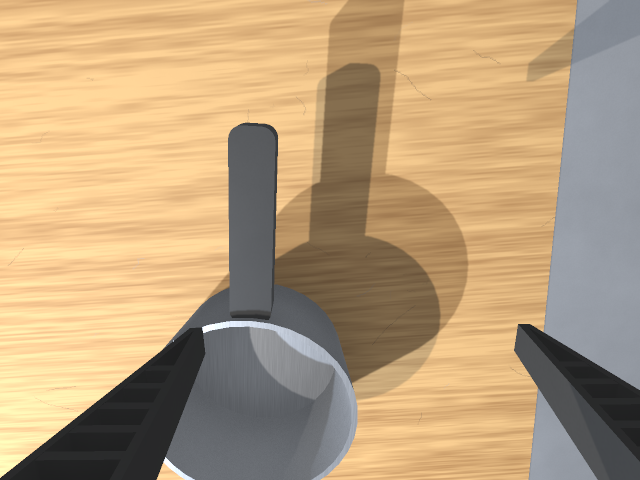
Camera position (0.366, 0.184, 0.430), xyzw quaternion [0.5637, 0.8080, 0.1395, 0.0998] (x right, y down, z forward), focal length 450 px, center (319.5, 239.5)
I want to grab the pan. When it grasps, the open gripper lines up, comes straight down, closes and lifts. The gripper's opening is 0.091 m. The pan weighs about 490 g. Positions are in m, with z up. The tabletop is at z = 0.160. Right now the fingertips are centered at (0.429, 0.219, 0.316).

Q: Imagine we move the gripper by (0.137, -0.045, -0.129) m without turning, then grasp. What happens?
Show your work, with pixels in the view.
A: Open fingertips: (129, 382) and (269, 380)
Their height above the table: 0.027 m
Way in: clear.
The fingers overlap it by 0.035 m from their tips.
Width at the pads: 0.007 m
Once gripped, the pads press on it head-on.
Weight: about 490 g
Center of mass: (257, 367), 0.059 m horizontally from the middle of where it's gripped
The pads can hold that.
Answer: It's held firmly, and lifts cleanly.

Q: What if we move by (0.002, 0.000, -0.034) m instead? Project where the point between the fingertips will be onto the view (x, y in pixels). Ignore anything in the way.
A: (350, 293)

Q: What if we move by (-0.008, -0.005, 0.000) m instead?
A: (353, 310)
